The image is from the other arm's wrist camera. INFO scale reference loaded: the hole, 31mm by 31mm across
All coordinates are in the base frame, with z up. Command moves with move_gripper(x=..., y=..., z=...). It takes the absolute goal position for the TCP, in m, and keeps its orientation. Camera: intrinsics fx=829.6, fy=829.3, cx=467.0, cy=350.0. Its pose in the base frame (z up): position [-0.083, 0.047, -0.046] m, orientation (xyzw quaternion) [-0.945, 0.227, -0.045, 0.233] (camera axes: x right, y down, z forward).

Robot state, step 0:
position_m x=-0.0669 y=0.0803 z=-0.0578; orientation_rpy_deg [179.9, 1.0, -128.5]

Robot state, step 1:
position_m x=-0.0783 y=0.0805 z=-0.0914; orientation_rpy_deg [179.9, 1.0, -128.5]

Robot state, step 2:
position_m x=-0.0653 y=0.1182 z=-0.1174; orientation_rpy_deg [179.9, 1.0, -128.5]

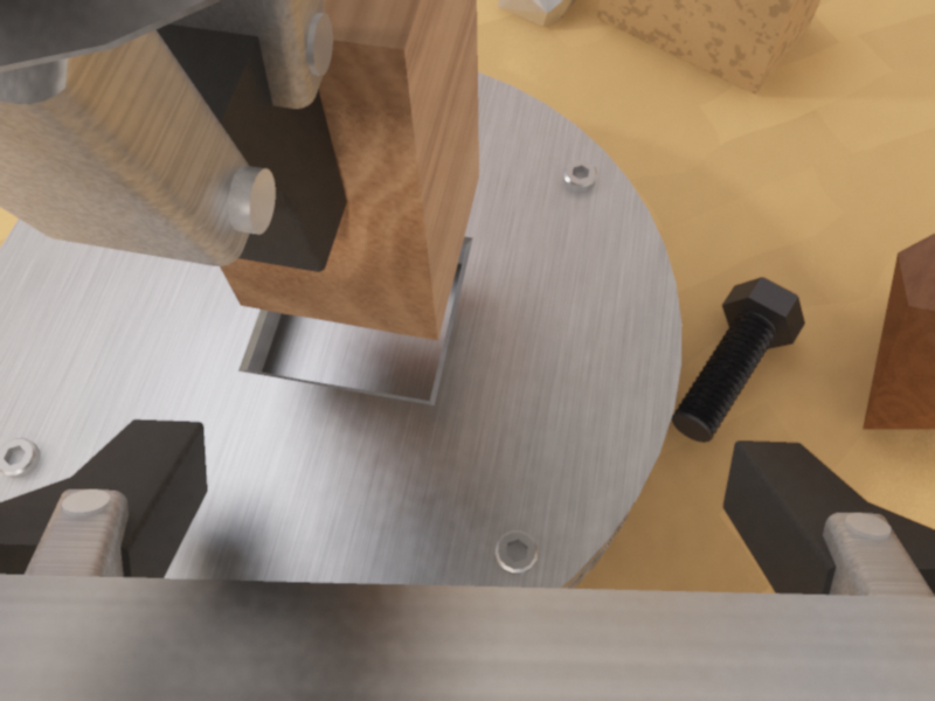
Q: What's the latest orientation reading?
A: [179.9, 1.0, -128.5]

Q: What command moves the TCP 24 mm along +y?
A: move_gripper(x=-0.0653, y=0.1422, z=-0.1174)
